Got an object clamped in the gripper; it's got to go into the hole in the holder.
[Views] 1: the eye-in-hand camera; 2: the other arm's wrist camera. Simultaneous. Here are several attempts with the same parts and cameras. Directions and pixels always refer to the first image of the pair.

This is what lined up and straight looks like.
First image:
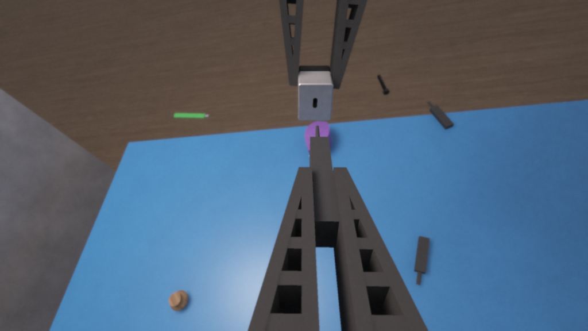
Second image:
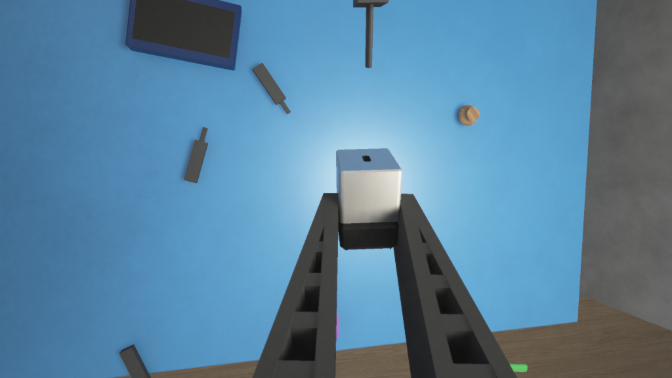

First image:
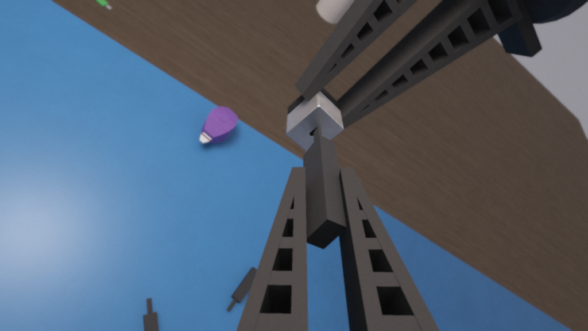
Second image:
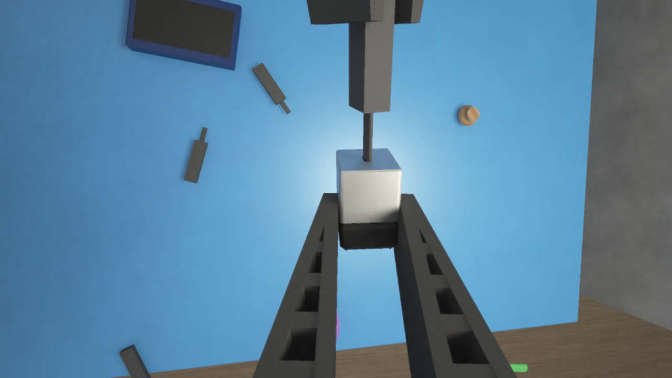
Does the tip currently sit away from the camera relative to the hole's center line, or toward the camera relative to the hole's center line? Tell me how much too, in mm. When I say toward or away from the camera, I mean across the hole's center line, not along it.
toward, 1 mm
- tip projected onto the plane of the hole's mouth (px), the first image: [317, 129]
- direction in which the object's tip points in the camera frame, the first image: [0.02, -0.63, 0.77]
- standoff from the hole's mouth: 0 mm

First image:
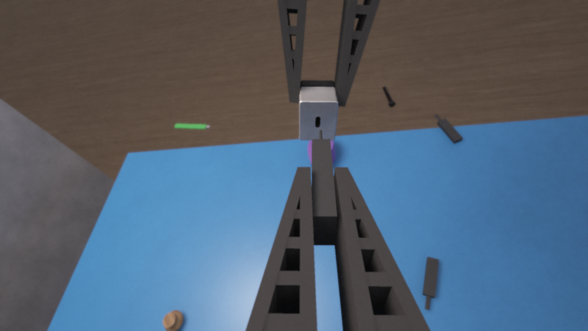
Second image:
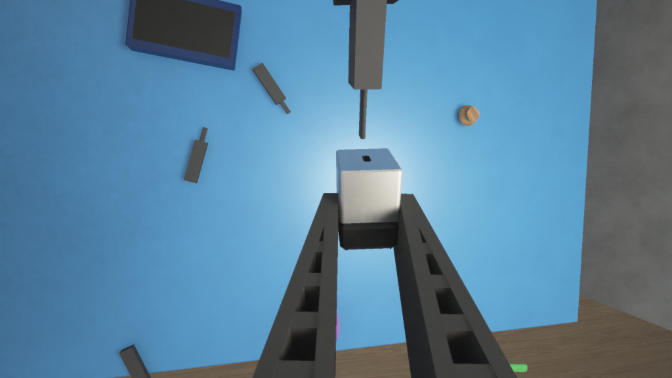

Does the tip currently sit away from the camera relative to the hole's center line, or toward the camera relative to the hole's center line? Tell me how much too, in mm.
away, 3 mm
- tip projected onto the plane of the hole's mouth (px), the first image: [319, 127]
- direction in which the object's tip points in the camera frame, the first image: [0.05, -0.58, 0.81]
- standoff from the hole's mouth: 5 mm
